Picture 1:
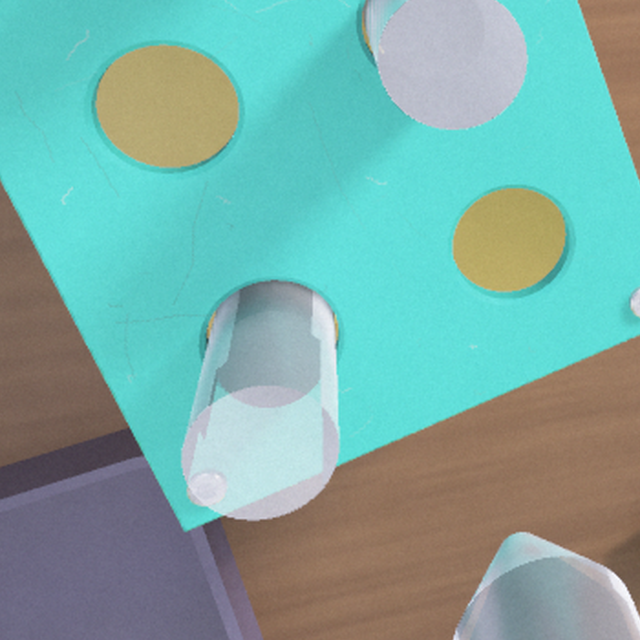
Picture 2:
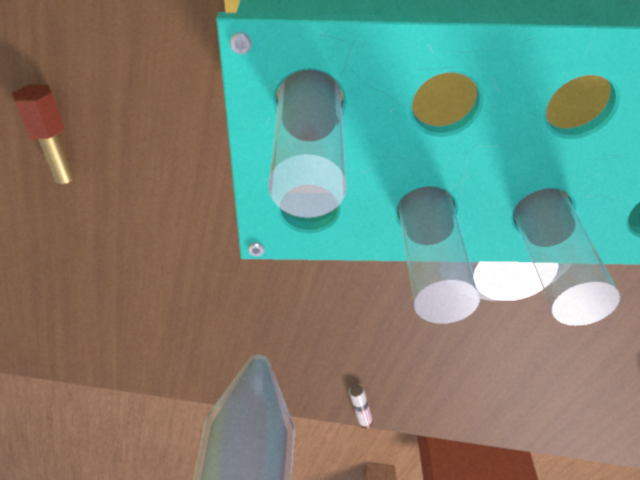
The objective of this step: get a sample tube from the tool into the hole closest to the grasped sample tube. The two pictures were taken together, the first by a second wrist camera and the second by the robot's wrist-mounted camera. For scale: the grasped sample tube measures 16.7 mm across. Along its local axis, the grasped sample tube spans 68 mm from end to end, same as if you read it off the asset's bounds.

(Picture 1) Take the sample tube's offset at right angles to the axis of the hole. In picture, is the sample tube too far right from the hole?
No
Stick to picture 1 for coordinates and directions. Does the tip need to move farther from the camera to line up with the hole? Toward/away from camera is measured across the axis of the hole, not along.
no
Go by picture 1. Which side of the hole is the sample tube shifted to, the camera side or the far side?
The far side, 9.3 mm.
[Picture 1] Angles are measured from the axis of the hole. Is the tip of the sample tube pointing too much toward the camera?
Yes
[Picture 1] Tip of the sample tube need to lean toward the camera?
No
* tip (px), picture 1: (519, 550)
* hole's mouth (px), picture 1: (512, 245)
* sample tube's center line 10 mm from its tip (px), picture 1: (536, 607)
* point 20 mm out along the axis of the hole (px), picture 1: (534, 285)
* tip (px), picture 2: (259, 360)
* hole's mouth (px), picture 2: (308, 209)
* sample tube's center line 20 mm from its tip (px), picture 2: (246, 453)
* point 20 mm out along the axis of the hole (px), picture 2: (307, 254)
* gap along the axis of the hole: 65.7 mm
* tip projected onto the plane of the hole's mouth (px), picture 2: (277, 175)
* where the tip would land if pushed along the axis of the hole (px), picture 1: (453, 331)
